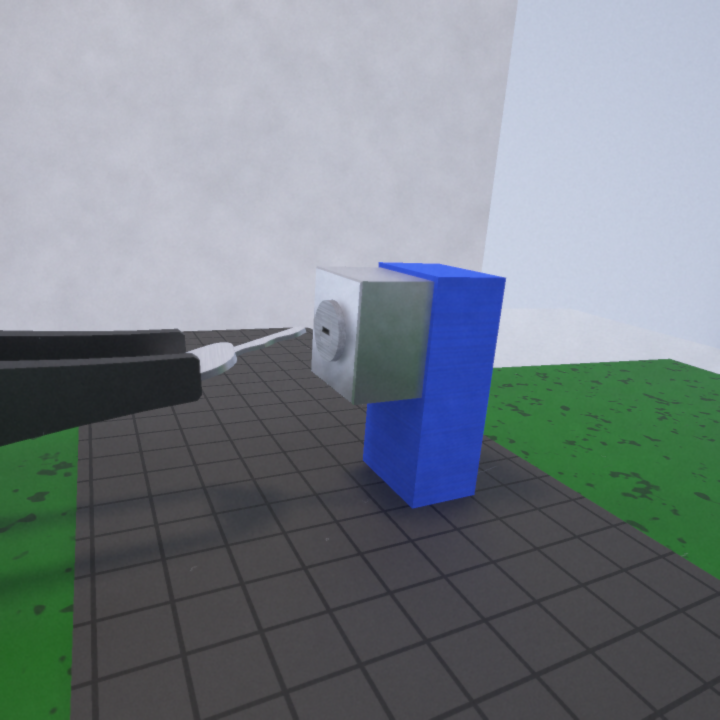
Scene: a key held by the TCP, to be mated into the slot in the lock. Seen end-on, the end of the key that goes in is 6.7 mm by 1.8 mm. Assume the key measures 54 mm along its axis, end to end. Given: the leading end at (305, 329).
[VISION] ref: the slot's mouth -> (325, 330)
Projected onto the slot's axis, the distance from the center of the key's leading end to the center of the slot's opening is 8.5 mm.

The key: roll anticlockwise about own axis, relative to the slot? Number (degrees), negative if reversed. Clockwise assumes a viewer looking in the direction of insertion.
-2
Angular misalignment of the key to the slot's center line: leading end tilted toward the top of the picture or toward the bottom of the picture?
up
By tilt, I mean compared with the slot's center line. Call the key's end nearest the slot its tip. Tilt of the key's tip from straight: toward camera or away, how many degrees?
Toward, 15°
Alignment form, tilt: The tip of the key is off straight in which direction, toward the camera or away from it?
The tip is off straight by 15° toward the camera.
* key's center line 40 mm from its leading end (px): (201, 363)
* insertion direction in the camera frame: [0.89, -0.06, 0.45]
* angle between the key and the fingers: 19°
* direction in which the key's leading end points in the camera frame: [0.93, -0.32, 0.17]
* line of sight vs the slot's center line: 67°
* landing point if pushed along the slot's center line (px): (325, 328)
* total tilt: 22°
